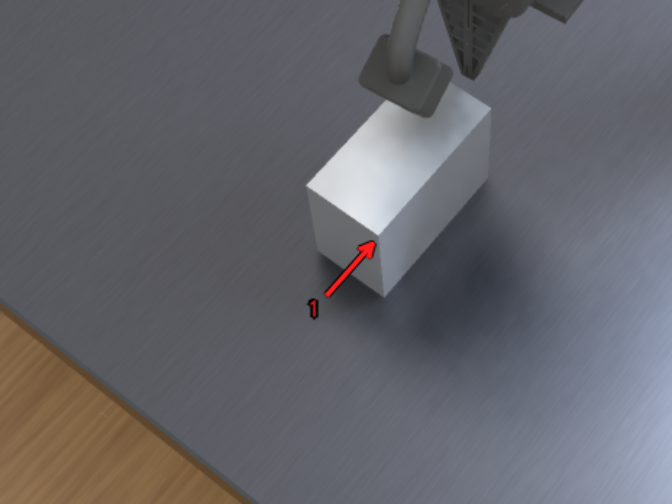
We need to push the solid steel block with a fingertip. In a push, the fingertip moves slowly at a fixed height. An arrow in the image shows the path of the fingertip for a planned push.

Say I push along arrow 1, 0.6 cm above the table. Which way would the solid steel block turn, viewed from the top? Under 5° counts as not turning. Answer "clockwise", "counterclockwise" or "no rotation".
no rotation
